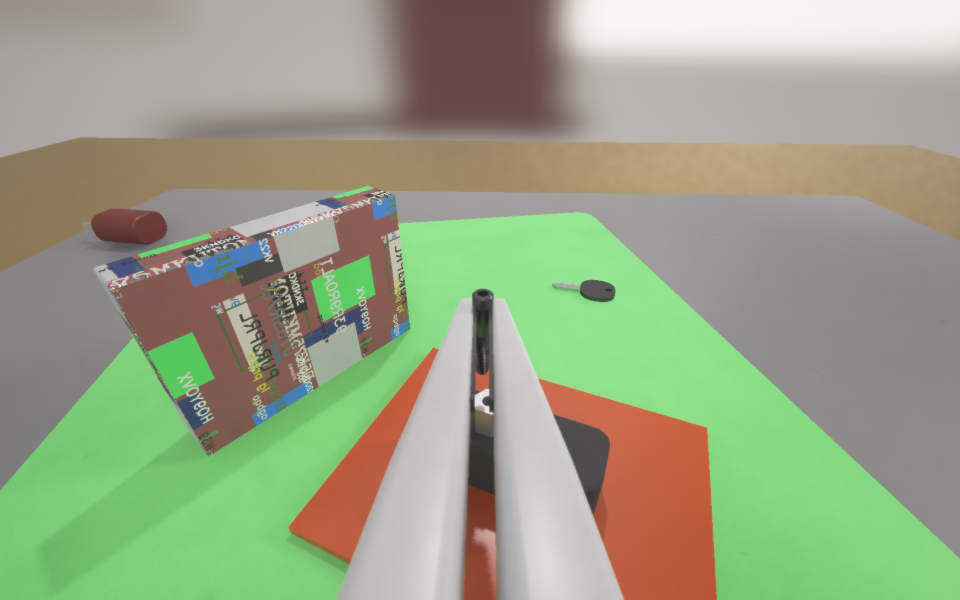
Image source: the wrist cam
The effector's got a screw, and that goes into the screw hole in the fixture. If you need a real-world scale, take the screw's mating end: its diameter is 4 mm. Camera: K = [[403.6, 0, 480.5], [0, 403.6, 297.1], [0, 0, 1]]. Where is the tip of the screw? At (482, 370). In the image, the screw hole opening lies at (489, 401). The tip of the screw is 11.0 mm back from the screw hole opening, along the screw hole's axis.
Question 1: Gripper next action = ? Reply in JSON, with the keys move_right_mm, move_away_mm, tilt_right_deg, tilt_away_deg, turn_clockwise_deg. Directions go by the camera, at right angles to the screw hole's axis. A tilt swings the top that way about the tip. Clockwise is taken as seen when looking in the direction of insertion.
{"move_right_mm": 2.4, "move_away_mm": -2.7, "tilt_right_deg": 0, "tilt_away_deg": 0, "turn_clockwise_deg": 0}
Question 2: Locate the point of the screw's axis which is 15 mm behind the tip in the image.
(482, 334)
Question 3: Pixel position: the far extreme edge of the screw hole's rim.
(489, 395)
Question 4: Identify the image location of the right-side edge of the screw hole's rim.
(496, 401)
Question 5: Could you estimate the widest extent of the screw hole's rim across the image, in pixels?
14
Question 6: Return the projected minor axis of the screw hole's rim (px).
11
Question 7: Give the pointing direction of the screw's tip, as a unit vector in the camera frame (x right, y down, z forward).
[0.00, 0.84, 0.55]
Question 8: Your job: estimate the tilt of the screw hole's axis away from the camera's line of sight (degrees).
42
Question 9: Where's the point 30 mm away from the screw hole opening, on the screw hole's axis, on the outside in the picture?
(490, 329)
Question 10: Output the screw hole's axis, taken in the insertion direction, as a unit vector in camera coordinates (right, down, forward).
[0.00, 0.84, 0.55]
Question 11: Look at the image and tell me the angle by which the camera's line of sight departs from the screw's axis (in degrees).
47
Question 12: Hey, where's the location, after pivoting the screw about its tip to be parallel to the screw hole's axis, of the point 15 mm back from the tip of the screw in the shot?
(482, 334)
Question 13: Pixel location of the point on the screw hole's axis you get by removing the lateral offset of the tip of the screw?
(489, 376)
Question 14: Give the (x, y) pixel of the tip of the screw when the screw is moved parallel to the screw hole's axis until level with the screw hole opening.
(482, 394)
